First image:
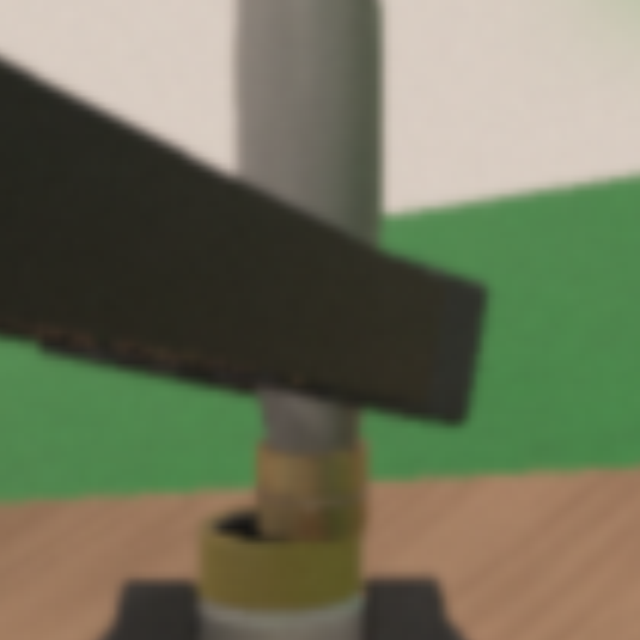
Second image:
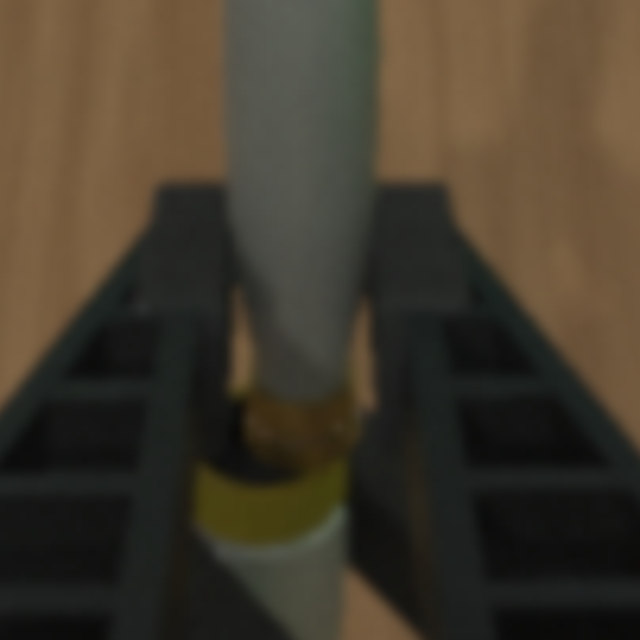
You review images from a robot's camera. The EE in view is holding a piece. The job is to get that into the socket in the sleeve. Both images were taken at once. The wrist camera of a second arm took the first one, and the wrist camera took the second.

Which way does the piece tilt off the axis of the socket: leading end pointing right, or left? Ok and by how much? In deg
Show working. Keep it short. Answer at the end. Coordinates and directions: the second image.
Leading end at [302, 433]
30 mm back along its center line: [301, 188]
If it were straight, that would be at [301, 188]
The difference has a component of 0.0 px left
At about 10.93 px/mm, that's 0.0 / 10.93 = 0.0 mm
Its back end leans asin(0.0 / 30) = 0° that way
Final answer: 0°

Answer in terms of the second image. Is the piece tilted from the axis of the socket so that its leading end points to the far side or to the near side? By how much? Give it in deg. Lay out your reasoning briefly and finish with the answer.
Leading end at [302, 433]
30 mm back along its center line: [301, 188]
If it were straight, that would be at [301, 188]
The difference has a component of 0.2 px to the far side
At about 6.63 px/mm, that's 0.2 / 6.63 = 0.0 mm
Its back end leans asin(0.0 / 30) = 0° that way
Final answer: 0°

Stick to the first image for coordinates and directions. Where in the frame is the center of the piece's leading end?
[313, 528]

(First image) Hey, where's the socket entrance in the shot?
[279, 524]

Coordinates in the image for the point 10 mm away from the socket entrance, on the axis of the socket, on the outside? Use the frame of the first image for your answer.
[278, 424]

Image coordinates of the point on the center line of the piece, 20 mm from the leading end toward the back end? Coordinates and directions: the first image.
[311, 324]

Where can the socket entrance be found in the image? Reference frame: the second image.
[263, 438]

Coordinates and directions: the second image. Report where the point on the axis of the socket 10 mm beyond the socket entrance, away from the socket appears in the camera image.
[262, 360]

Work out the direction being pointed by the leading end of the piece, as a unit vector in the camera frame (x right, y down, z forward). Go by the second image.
[-0.01, 0.87, 0.50]

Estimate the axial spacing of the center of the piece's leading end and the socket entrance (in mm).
0.2

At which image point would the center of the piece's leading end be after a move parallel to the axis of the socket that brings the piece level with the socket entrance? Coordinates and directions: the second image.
[302, 434]

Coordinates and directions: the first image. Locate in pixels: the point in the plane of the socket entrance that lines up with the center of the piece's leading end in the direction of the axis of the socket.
[313, 529]
